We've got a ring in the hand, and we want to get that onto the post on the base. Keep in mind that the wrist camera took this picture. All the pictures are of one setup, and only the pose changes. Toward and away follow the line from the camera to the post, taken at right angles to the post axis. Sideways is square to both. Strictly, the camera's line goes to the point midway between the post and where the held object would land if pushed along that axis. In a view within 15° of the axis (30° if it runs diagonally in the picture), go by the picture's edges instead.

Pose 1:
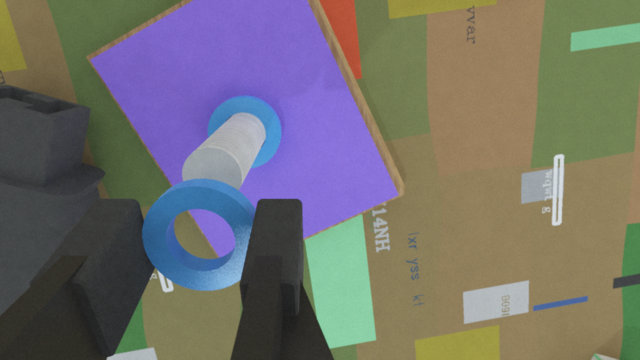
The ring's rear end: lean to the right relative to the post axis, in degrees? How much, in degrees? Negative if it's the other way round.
0
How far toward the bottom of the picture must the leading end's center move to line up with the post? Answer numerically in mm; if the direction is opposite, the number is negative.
-10.1

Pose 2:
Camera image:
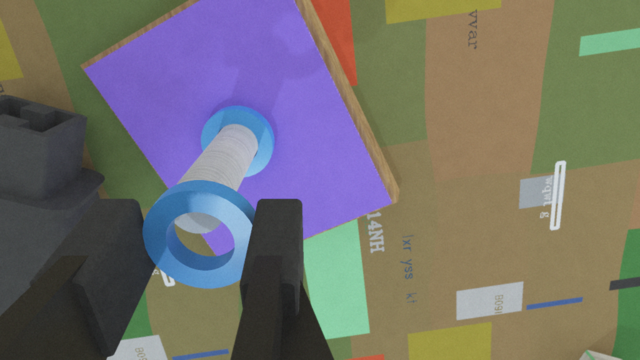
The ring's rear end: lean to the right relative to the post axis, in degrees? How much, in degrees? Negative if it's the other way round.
+1
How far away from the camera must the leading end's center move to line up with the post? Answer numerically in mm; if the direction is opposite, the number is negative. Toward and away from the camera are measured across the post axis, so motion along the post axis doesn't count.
+3.3

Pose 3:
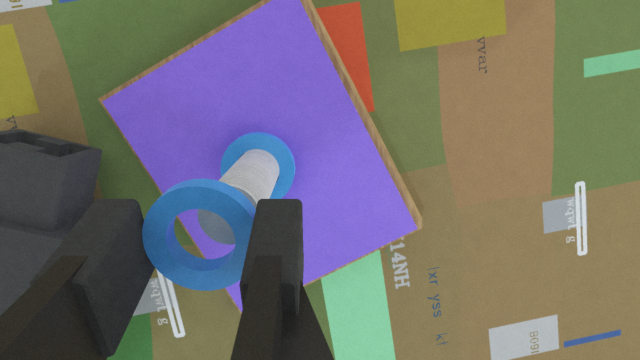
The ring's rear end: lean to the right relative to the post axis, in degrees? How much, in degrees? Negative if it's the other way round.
0
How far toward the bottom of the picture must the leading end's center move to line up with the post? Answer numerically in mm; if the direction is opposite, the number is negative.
-2.7
